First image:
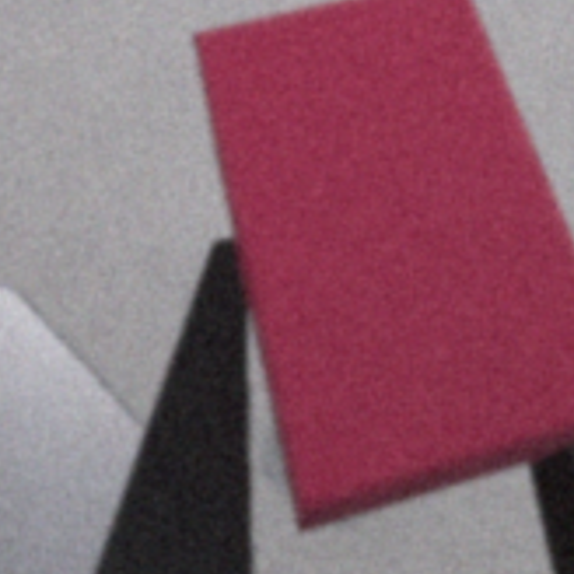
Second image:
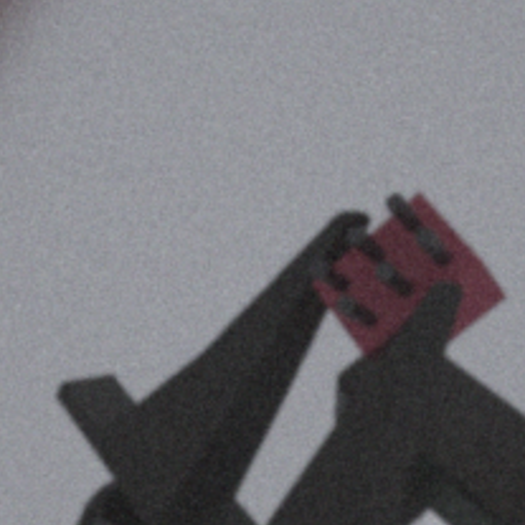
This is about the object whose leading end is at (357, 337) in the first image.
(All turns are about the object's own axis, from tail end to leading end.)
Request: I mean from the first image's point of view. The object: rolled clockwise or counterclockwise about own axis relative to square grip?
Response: counterclockwise
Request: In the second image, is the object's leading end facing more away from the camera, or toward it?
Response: toward
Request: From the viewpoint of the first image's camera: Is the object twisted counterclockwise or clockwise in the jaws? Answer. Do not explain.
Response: counterclockwise
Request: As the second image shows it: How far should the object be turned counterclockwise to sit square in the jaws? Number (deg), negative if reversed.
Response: 11
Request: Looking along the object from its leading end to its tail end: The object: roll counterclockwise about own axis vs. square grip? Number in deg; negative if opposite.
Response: -11
